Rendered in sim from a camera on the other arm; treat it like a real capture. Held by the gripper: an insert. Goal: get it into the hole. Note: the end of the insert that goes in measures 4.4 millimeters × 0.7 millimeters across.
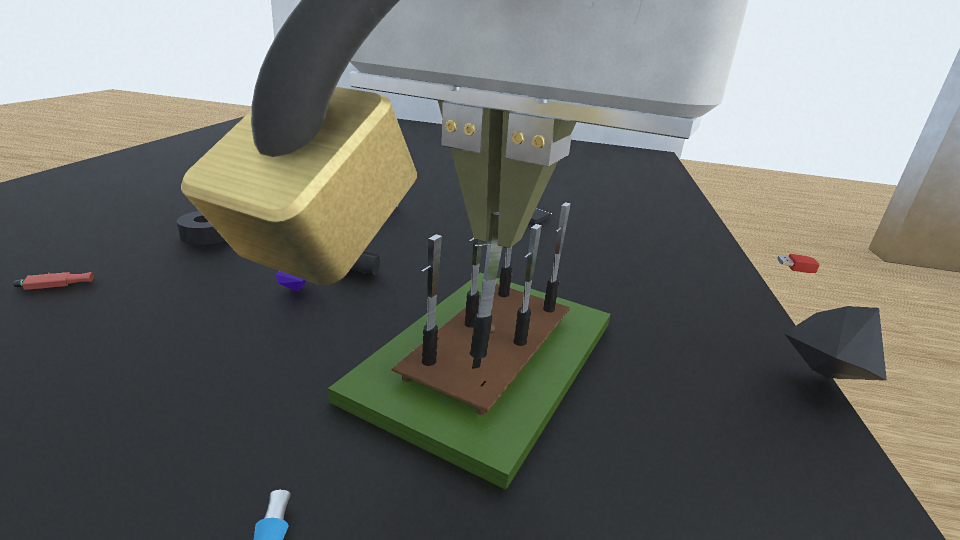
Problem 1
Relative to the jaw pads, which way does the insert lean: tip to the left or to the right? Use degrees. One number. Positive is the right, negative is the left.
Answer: -3
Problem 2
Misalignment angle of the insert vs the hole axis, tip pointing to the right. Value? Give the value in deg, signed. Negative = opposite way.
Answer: -3
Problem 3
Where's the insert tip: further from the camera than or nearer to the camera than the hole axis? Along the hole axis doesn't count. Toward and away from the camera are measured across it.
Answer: nearer
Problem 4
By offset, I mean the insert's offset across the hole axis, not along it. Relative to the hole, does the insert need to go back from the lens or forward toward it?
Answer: Back from the lens, 5 mm.
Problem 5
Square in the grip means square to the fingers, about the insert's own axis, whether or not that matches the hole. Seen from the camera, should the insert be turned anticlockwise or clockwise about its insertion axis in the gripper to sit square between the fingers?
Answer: Anticlockwise
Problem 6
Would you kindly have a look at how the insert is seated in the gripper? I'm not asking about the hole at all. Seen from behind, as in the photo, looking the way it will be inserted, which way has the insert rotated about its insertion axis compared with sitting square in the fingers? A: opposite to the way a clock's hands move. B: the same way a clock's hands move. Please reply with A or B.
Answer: B
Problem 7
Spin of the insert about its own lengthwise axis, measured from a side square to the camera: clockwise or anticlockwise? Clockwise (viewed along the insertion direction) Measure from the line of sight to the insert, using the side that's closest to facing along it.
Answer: anticlockwise
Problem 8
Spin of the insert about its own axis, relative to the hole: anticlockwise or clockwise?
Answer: clockwise
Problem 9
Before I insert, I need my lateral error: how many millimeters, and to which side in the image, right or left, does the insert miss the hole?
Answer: 4 mm, left
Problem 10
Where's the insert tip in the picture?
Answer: (476, 367)
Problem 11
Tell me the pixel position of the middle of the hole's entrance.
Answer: (483, 383)
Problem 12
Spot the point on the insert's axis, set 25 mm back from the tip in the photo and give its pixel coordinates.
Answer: (483, 322)
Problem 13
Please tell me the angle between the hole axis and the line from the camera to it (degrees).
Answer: 51
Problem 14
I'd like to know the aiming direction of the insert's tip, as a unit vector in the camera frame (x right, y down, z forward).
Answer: [-0.13, 0.90, 0.42]
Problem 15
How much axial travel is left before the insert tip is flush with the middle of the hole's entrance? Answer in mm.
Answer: 13 mm
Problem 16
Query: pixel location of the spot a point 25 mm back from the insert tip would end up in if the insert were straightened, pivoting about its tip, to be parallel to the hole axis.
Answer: (480, 323)
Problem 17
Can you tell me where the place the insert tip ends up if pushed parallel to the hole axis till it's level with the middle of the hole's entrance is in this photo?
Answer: (473, 389)
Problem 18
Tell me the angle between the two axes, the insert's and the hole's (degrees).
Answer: 3
